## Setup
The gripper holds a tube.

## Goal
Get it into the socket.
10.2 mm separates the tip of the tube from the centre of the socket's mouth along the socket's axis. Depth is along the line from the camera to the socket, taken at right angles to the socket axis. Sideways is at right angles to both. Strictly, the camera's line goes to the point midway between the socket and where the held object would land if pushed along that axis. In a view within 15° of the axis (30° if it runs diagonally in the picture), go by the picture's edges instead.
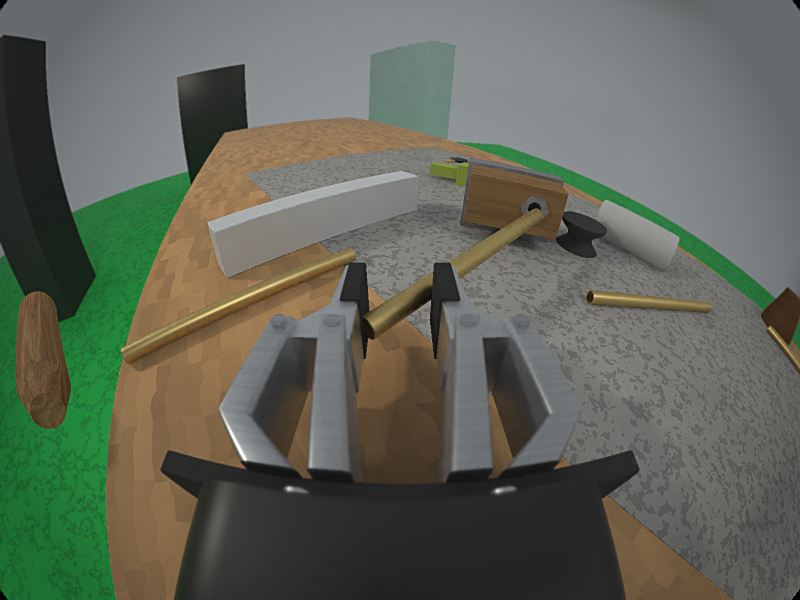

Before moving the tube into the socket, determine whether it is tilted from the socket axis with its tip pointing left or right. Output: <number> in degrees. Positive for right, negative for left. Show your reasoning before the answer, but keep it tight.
Tip at [536, 215]
50 mm back along its center line: [500, 239]
If it were straight, that would be at [551, 251]
The difference has a component of 43.1 px left
At about 1.97 px/mm, that's 43.1 / 1.97 = 21.9 mm
Its rear end leans asin(21.9 / 50) = 26° that way, so its tip points right
Answer: 26
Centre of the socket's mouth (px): [534, 209]
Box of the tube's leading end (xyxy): [530, 208, 542, 221]
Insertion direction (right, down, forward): [0.24, -0.59, 0.77]
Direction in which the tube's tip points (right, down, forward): [0.70, -0.45, 0.55]
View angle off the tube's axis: 27°
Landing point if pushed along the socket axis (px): [534, 209]
